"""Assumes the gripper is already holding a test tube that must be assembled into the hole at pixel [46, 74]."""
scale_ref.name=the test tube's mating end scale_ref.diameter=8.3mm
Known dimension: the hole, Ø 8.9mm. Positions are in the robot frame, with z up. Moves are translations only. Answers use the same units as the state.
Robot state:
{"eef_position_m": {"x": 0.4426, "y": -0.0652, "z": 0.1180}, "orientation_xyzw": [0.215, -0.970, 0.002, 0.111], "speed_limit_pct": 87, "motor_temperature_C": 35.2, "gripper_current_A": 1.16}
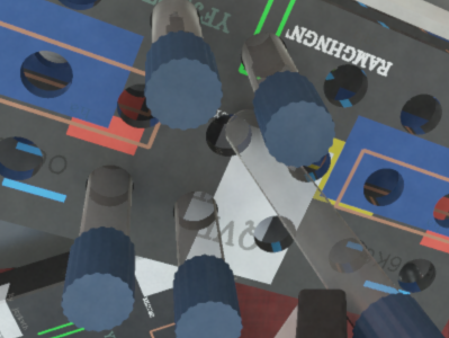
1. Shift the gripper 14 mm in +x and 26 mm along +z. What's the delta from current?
{"x": 0.0140, "y": 0.0000, "z": 0.0260}
